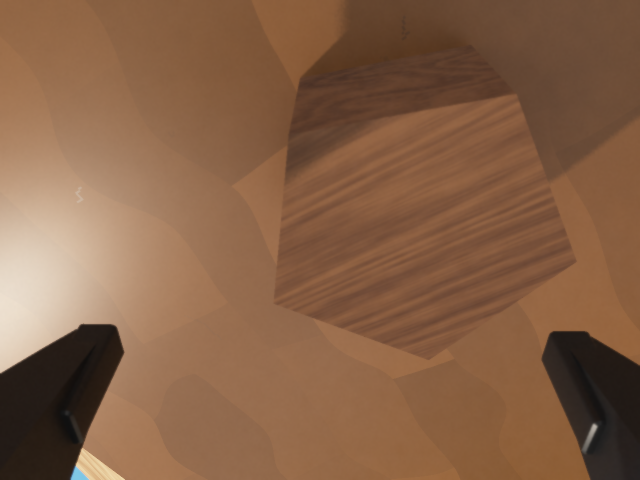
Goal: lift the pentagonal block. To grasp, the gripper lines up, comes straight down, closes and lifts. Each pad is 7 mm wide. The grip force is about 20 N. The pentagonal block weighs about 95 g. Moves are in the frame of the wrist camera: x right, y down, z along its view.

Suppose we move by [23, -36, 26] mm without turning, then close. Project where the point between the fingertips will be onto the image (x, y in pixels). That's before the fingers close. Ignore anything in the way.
[411, 192]

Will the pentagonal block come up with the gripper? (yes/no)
yes

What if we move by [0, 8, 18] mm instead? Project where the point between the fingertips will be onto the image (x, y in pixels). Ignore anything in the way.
[329, 359]

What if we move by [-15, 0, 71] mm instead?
[285, 303]

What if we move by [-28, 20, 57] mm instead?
[243, 367]

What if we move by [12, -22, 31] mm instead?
[372, 245]

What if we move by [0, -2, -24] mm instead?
[333, 355]
